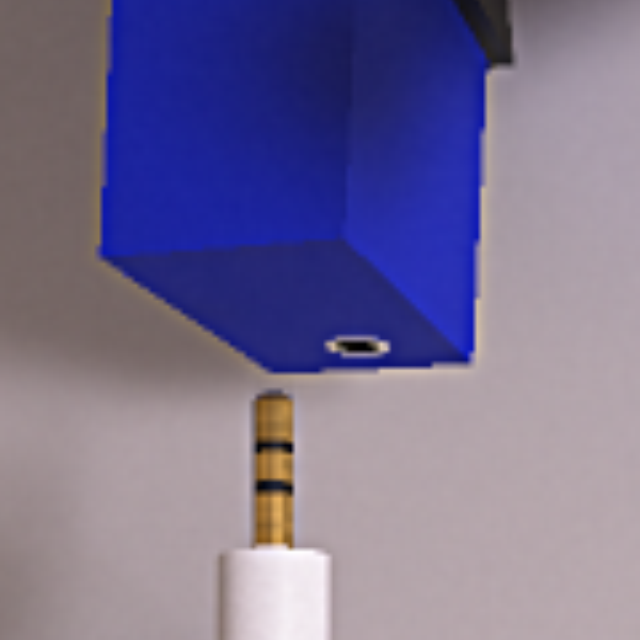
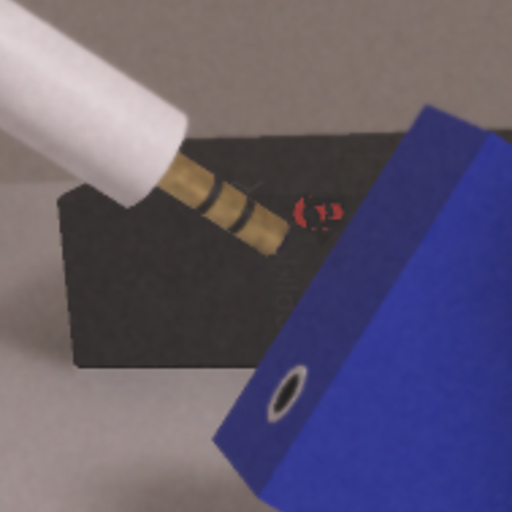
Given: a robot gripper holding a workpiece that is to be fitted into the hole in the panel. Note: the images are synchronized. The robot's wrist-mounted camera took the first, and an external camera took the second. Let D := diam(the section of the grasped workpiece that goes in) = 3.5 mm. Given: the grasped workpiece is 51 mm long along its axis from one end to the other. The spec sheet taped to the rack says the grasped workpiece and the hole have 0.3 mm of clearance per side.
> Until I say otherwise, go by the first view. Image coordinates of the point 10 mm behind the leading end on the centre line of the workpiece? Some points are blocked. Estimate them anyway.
[272, 511]
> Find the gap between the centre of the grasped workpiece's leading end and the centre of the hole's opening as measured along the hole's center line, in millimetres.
7
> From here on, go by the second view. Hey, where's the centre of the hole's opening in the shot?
[286, 393]
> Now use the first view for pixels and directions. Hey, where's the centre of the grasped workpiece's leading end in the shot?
[272, 396]
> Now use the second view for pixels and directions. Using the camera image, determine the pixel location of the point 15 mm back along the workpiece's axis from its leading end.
[144, 154]
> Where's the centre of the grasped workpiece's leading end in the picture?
[280, 241]
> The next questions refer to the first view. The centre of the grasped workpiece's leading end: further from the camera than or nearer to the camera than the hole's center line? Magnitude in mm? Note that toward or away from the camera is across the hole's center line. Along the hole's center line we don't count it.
9 mm nearer
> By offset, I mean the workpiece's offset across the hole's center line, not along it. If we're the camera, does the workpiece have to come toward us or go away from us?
away from us
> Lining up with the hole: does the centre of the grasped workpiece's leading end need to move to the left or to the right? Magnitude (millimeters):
7 mm right
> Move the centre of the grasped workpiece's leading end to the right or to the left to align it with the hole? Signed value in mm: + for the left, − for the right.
-7
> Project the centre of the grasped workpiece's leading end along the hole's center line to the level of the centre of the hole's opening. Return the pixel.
[276, 315]
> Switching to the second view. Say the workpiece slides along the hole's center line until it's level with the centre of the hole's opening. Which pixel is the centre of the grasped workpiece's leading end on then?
[343, 280]
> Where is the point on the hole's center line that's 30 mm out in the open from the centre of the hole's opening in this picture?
[1, 222]
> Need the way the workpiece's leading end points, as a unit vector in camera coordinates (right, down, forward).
[0.78, 0.50, 0.36]
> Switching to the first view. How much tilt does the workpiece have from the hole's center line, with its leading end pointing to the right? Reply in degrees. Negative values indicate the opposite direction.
-2.7
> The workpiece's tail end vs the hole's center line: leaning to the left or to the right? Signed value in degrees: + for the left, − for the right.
-2.7
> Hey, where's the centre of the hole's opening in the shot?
[357, 346]
